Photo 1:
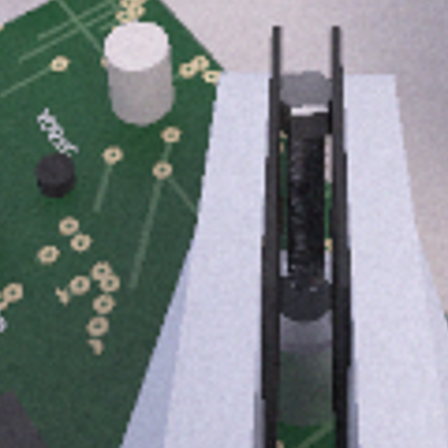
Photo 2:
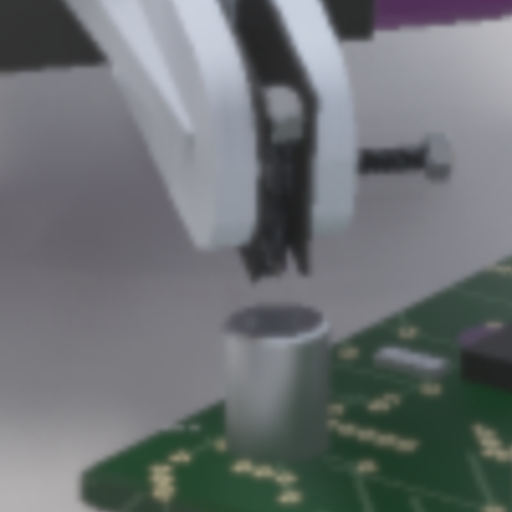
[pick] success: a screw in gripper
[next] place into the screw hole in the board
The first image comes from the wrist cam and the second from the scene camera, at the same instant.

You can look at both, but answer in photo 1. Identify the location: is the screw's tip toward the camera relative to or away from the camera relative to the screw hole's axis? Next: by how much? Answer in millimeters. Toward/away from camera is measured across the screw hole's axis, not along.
toward, 1 mm
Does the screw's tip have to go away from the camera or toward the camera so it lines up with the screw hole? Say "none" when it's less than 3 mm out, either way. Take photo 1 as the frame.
none
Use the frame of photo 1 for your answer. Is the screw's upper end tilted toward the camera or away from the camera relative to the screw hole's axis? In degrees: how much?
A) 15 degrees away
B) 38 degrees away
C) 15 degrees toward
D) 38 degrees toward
A
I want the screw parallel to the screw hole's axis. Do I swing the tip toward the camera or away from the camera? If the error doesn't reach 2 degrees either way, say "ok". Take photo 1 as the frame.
away
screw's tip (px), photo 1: (306,278)
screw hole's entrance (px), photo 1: (303,295)
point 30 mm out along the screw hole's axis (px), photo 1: (303,34)
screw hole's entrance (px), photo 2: (275,320)
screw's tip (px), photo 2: (269,270)
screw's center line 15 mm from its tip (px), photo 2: (277,122)
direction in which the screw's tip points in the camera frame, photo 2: [-0.11, 0.86, 0.50]
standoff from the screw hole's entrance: 4 mm
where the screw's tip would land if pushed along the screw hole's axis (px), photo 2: (270,316)
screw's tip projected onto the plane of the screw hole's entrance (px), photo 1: (306,309)
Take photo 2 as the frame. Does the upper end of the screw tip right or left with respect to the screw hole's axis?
right
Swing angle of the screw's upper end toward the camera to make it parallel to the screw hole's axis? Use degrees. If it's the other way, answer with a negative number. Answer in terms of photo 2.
-14
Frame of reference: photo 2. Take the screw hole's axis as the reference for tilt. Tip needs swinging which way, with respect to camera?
Toward the camera.
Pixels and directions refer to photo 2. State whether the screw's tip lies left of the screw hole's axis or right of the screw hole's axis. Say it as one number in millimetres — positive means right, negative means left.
0
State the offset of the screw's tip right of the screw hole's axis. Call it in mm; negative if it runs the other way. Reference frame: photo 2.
0
